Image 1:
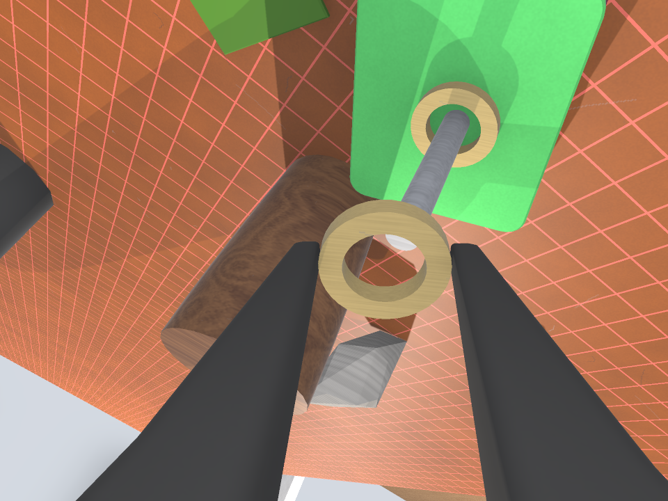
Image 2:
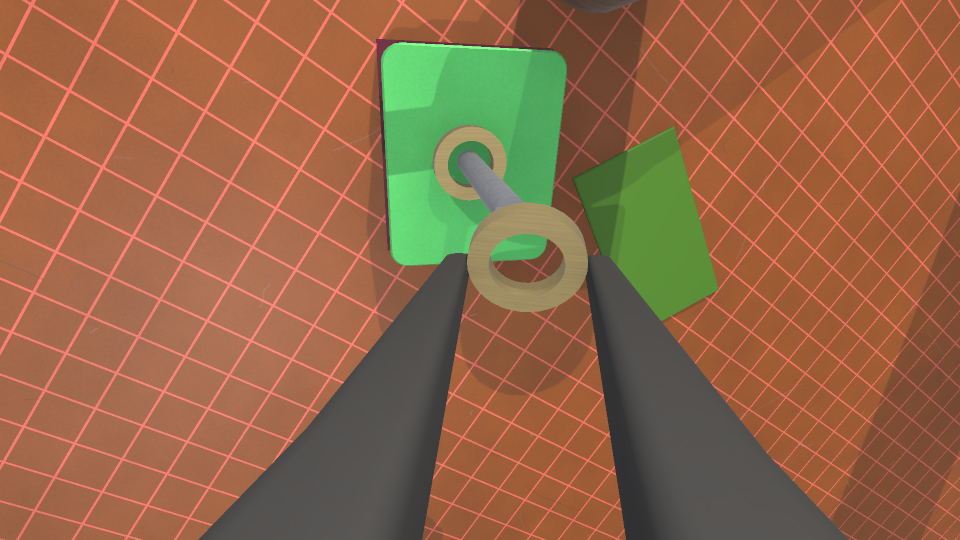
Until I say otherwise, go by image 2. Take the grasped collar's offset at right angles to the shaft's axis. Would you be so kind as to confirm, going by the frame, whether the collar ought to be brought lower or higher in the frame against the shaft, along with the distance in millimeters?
Higher, 5 mm
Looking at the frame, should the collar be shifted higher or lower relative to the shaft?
Higher
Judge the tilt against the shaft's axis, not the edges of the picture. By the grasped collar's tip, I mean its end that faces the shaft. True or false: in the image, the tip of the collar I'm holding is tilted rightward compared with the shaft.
True
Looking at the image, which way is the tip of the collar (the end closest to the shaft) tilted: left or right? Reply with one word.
right
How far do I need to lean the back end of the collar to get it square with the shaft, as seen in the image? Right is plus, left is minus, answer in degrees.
17°
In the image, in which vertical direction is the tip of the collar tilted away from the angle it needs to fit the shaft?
Up
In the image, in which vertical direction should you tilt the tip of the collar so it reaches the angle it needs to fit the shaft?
Down
